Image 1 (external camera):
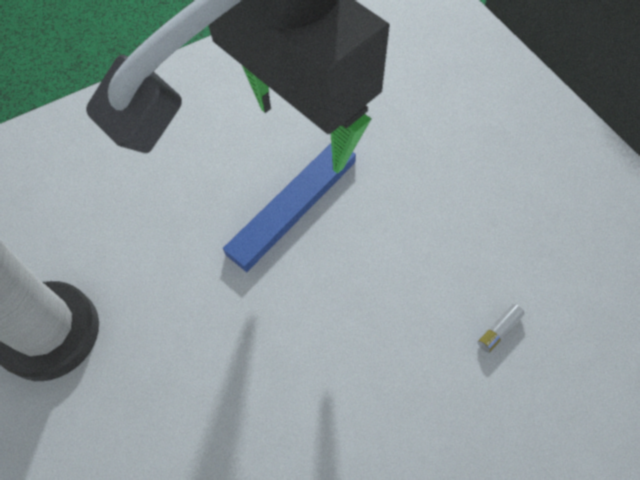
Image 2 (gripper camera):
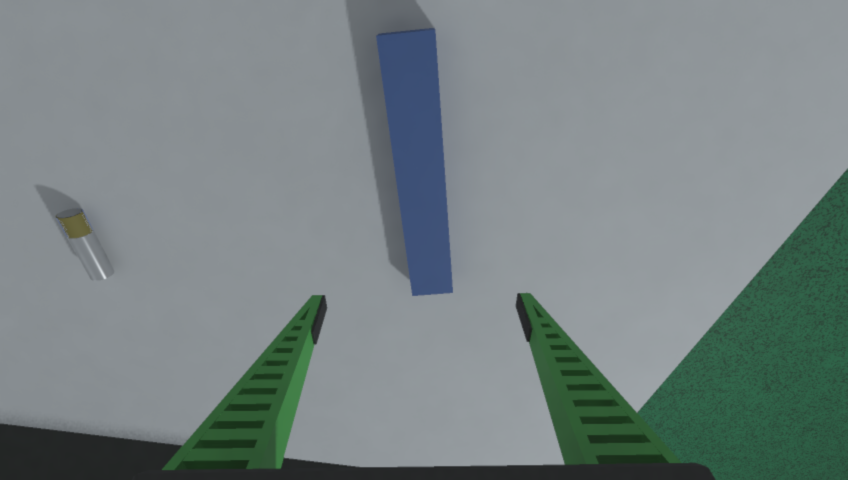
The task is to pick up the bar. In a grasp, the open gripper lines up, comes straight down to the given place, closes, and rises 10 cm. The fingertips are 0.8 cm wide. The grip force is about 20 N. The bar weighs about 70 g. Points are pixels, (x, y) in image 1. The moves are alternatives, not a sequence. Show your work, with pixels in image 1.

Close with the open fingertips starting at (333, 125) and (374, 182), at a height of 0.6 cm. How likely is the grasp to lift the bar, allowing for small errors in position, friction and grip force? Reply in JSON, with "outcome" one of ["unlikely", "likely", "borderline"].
Way in: clear.
The fingers overlap it by 1.0 cm from their tips.
They only catch its edge, so the first finger pushes it aside.
Answer: {"outcome": "unlikely"}

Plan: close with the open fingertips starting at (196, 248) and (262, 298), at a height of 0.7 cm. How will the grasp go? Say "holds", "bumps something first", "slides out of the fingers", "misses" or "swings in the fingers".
Way in: clear.
Between the pads: nothing. They close 0.9 cm to the side of it.
Answer: misses
